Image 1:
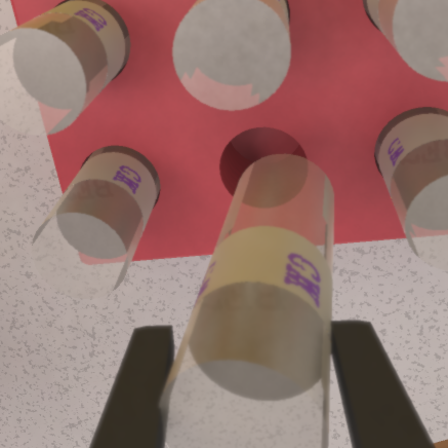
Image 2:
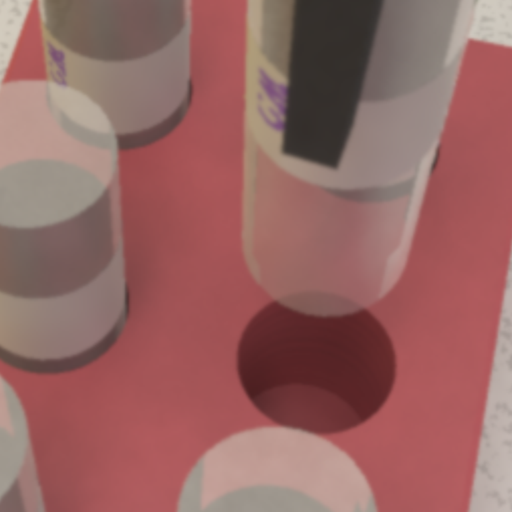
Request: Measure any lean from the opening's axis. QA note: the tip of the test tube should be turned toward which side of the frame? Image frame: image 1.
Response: Left
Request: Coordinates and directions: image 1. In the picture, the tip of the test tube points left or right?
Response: right
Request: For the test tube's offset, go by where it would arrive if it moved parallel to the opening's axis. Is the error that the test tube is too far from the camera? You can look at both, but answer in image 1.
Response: No
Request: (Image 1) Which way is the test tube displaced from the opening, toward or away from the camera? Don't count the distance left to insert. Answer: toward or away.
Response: toward
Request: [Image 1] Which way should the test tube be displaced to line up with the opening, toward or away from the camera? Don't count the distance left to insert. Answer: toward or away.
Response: away
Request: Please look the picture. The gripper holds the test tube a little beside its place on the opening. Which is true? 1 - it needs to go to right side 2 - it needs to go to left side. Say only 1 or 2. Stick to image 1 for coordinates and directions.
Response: 2
